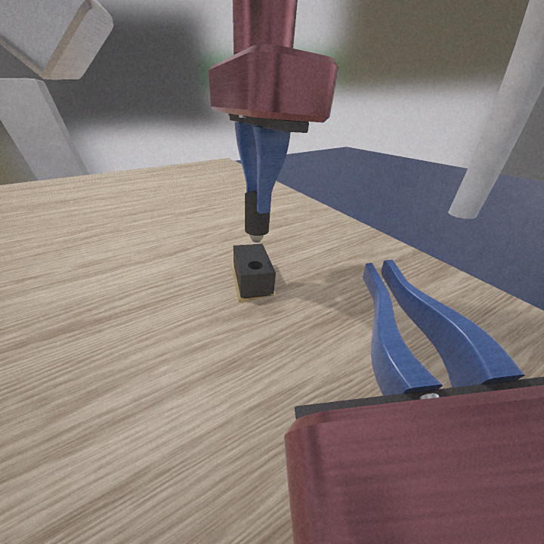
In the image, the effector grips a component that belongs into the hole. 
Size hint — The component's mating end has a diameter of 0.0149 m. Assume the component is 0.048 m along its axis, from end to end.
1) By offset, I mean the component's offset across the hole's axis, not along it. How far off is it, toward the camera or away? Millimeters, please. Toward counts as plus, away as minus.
-12.0 mm
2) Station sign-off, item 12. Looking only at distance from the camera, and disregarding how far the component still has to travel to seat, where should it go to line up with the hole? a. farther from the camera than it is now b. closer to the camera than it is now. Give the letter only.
b
